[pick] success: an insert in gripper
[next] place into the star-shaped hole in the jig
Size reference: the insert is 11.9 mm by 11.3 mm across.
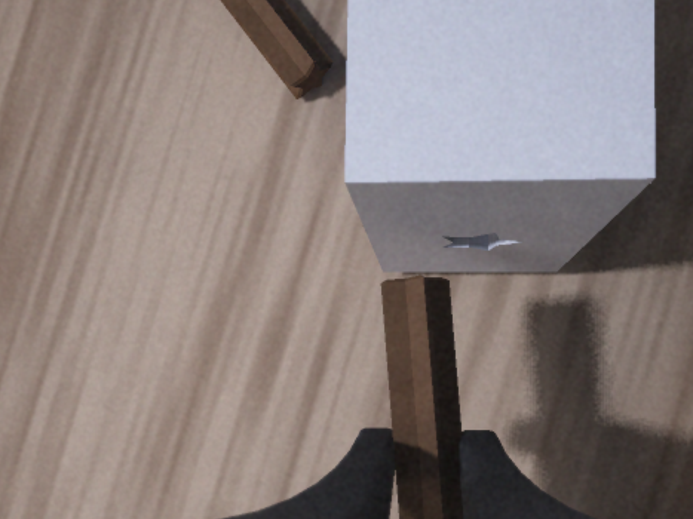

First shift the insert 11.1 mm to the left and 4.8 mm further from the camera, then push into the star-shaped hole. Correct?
No. That move goes the wrong way. Swing the insert's tail end 5° to the left, pivoting on its leading end. Move the insert 11.1 mm to the right and 4.8 mm further from the camera. Then guide it straight in.
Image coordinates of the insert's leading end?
x=411, y=280
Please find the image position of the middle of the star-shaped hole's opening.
x=477, y=242
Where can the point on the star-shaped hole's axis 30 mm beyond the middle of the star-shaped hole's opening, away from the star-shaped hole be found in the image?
x=476, y=415
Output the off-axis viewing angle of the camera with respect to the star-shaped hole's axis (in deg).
78°
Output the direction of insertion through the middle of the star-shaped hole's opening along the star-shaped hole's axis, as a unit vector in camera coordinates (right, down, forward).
[0.02, -1.00, 0.05]
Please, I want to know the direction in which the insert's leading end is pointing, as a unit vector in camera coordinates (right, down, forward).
[-0.08, -1.00, 0.05]
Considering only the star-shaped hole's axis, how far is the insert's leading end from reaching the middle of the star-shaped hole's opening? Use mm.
7.4 mm
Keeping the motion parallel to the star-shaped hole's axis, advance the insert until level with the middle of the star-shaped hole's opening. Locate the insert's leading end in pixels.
x=412, y=236
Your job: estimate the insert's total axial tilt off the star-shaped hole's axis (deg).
5°
